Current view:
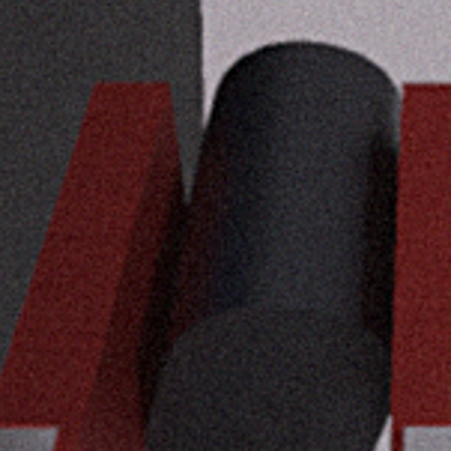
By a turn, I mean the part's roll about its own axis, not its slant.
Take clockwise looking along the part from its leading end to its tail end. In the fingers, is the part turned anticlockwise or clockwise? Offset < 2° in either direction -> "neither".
anticlockwise
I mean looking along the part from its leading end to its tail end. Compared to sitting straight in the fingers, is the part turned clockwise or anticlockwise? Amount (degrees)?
17° anticlockwise
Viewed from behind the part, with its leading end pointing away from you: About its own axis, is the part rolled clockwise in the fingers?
yes
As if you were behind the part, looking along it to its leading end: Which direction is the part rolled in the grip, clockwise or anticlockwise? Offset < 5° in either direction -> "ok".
clockwise
